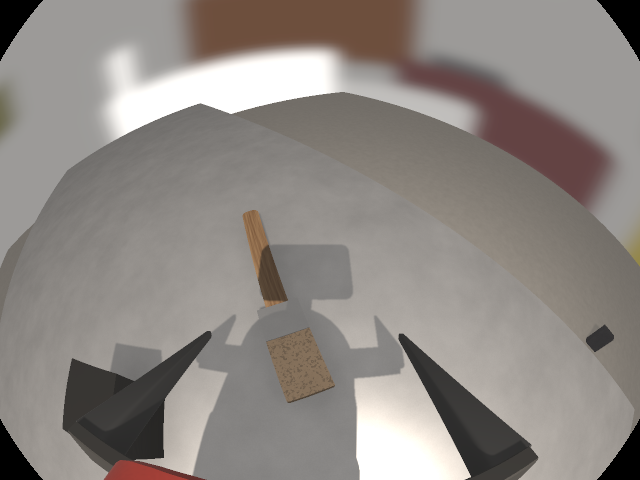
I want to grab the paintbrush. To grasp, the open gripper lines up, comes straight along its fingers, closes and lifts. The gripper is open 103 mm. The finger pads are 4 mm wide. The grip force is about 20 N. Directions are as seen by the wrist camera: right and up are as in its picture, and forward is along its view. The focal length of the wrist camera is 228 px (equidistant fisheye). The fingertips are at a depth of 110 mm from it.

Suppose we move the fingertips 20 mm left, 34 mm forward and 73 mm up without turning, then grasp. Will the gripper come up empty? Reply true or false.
true
